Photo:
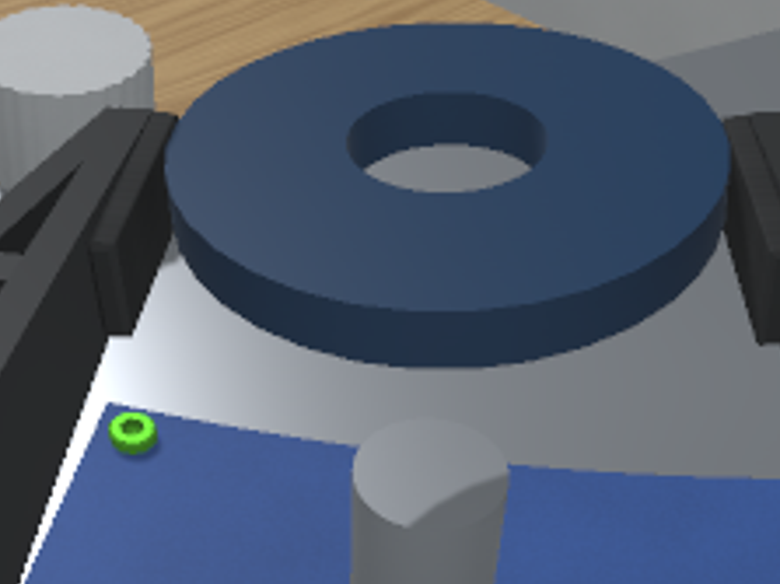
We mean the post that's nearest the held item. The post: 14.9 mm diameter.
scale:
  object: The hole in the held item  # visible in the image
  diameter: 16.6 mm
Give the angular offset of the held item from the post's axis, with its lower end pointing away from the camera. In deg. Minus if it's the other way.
-3.0
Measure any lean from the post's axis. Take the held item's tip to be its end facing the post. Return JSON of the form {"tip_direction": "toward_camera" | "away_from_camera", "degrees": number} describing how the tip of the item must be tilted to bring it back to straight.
{"tip_direction": "away_from_camera", "degrees": 3.0}
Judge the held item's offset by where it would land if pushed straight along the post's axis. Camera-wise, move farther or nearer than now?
Nearer
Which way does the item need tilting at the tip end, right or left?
Left
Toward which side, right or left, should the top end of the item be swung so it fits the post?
right
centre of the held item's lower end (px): [448, 194]
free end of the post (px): [431, 472]
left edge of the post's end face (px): [352, 465]
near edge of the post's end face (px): [426, 530]
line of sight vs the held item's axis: 57.1 degrees
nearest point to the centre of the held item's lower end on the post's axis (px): [450, 227]
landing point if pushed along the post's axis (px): [429, 437]
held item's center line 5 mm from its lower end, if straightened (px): [452, 145]
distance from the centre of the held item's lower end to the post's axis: 4.7 mm
